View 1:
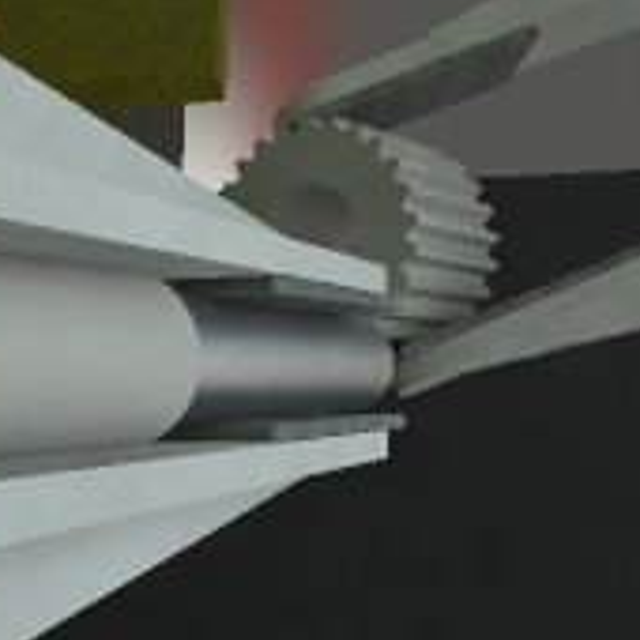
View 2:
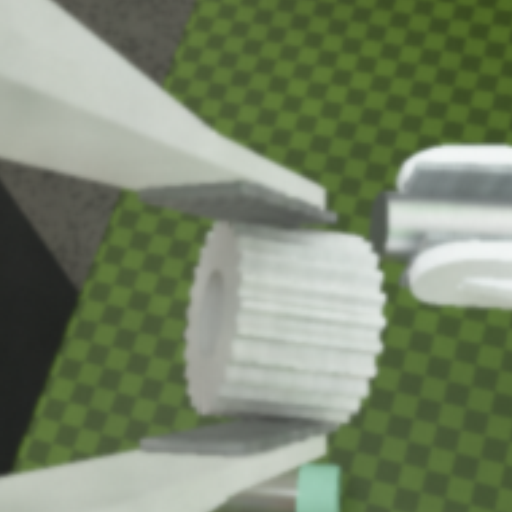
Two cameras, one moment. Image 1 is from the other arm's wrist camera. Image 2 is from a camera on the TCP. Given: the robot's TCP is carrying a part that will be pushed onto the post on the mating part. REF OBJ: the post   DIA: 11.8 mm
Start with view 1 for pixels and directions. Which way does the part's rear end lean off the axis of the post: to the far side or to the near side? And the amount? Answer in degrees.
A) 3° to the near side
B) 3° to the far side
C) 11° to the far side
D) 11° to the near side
D
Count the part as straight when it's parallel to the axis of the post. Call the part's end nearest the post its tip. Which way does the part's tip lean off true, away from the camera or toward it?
Away
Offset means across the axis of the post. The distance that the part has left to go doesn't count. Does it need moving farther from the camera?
No.
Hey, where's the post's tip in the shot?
[347, 363]
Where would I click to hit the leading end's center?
[308, 239]
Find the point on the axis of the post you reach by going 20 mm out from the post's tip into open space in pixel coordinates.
[400, 365]
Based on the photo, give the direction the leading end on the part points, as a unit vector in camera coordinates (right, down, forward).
[-0.55, -0.02, -0.84]
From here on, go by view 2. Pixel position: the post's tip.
[379, 226]
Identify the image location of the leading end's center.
[342, 331]
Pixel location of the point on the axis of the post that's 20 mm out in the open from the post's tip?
[261, 221]
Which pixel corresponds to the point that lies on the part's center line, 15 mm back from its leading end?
[257, 320]
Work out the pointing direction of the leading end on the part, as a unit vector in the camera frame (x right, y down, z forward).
[0.95, 0.12, 0.31]
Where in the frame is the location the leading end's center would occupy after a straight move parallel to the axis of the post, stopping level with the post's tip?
[376, 332]
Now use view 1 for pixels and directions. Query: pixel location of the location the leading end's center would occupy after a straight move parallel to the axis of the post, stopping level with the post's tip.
[289, 235]
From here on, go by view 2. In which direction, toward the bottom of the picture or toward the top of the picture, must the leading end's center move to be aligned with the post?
up
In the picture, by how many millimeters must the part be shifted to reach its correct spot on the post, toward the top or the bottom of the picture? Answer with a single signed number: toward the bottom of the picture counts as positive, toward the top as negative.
-17.6 mm
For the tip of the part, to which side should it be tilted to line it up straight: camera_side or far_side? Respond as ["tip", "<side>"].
["tip", "camera_side"]
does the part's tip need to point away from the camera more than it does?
no
